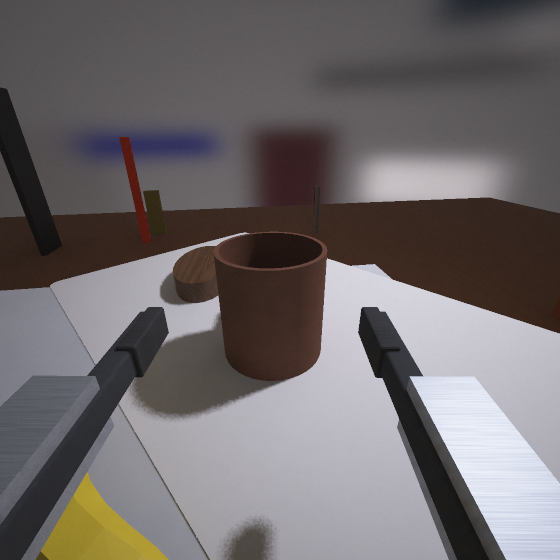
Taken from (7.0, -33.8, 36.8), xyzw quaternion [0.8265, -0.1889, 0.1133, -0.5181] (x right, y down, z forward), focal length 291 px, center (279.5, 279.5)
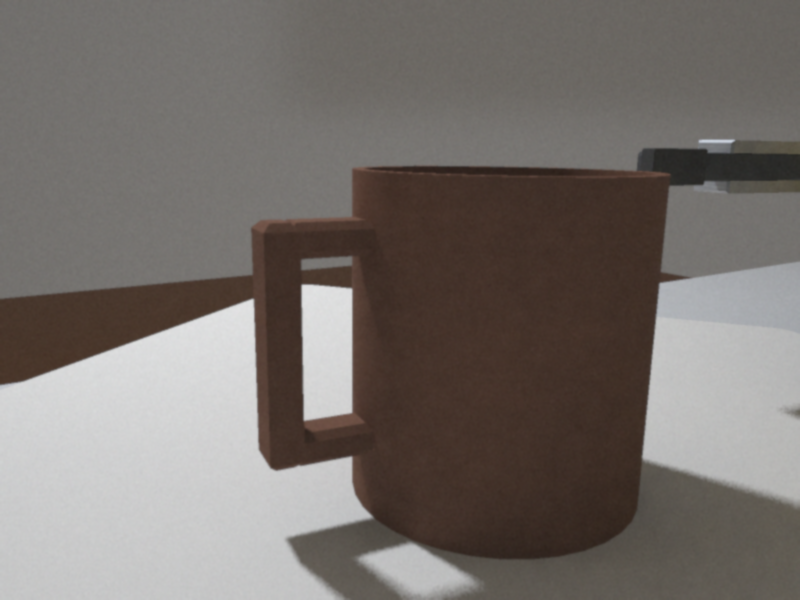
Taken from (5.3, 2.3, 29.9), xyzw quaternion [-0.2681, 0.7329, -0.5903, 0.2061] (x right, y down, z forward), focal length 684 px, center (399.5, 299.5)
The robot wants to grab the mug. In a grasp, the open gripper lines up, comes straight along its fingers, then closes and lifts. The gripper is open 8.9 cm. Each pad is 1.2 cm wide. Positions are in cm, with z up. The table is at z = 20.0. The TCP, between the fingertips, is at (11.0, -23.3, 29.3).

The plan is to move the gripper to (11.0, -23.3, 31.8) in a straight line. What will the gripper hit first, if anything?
Nothing
